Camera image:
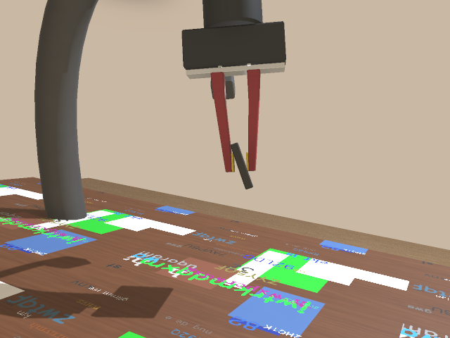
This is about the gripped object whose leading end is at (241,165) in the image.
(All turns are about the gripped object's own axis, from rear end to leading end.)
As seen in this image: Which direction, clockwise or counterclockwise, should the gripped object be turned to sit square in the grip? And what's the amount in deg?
clockwise, 16°

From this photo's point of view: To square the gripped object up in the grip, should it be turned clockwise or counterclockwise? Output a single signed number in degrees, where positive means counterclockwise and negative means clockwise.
-16

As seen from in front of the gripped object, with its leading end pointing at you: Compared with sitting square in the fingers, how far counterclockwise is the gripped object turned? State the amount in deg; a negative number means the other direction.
16

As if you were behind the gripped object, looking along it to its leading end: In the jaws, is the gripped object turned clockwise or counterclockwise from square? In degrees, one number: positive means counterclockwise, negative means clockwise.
-16
